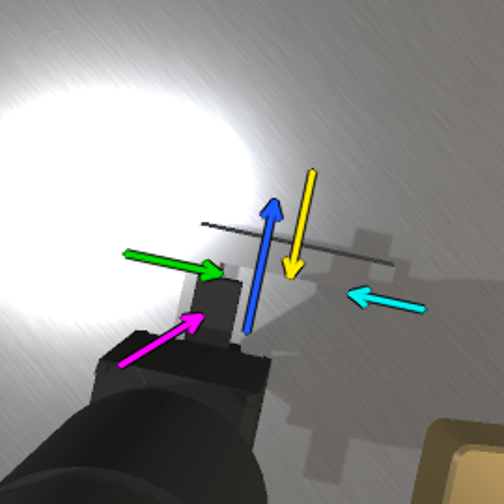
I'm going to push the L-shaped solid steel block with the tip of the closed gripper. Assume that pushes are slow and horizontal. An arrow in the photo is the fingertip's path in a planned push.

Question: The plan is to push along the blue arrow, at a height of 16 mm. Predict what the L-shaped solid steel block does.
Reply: It slides along with almost no turn.
